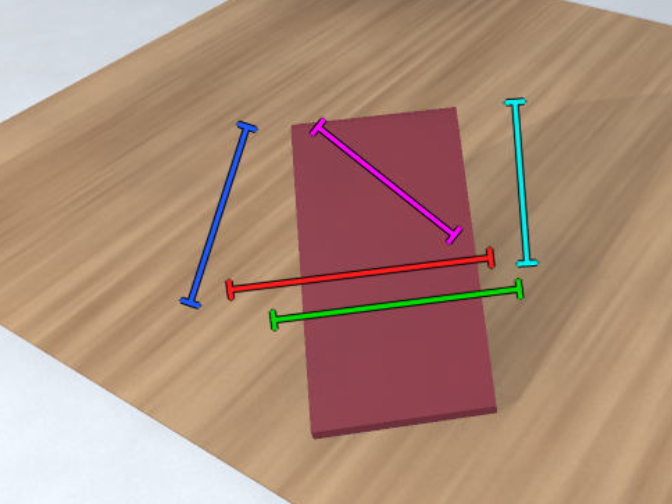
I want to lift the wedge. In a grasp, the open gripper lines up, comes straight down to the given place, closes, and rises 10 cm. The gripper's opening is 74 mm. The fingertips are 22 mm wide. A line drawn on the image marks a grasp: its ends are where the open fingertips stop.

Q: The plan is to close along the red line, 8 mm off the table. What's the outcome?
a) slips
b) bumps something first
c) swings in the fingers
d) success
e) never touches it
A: d
